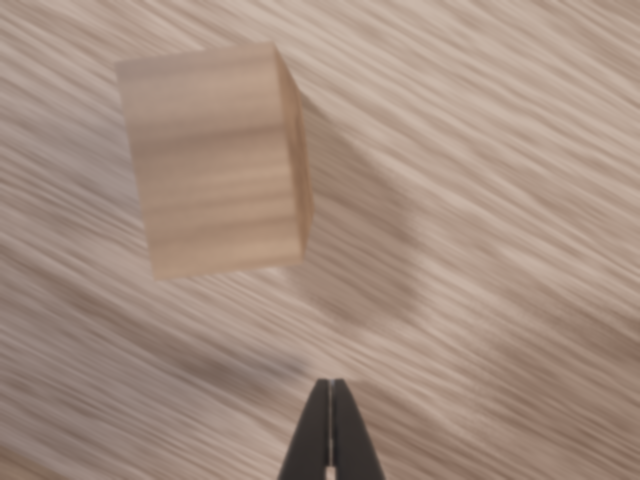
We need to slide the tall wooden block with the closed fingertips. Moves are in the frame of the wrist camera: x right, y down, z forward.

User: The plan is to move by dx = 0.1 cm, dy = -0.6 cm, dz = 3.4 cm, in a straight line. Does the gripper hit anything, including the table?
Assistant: Yes.
